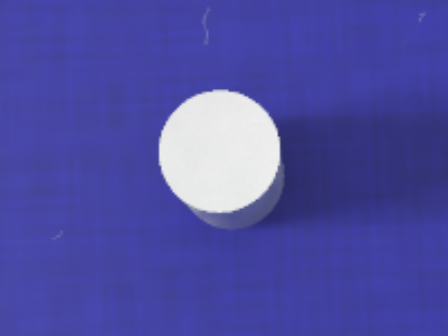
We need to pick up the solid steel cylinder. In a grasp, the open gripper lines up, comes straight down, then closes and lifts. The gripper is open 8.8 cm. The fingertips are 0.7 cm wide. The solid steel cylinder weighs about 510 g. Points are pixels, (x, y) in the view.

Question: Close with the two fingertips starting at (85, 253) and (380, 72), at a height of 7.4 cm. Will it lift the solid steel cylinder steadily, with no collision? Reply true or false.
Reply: true
